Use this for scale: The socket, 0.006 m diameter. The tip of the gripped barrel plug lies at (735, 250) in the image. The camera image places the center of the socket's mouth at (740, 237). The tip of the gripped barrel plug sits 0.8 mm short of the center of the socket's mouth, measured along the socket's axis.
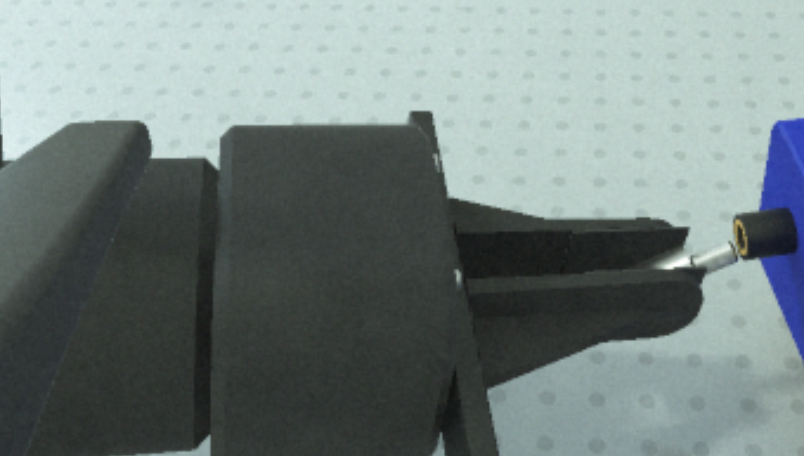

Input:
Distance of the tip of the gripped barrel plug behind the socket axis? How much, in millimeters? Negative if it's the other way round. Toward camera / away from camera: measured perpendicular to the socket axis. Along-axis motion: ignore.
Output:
+3.5
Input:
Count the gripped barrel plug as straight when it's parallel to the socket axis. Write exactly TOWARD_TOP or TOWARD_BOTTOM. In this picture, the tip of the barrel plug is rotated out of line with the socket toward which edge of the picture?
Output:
TOWARD_TOP
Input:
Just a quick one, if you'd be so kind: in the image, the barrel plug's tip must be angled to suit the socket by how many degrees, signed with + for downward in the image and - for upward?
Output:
+14.0°
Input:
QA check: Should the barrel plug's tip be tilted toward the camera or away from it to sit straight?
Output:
The tip should be tilted 13.6° away from the camera.
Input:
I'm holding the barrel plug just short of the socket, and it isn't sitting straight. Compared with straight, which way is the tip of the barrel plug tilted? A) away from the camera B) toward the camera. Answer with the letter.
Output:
B
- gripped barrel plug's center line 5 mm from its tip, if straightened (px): (715, 253)
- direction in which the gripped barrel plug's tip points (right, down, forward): [0.92, -0.40, -0.04]
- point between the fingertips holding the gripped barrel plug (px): (687, 275)
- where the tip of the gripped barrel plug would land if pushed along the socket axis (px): (738, 249)
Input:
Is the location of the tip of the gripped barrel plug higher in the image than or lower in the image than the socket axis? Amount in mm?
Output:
lower, 2.7 mm
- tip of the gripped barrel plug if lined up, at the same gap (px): (737, 237)
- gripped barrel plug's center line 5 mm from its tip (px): (715, 258)
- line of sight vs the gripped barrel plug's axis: 88.2°
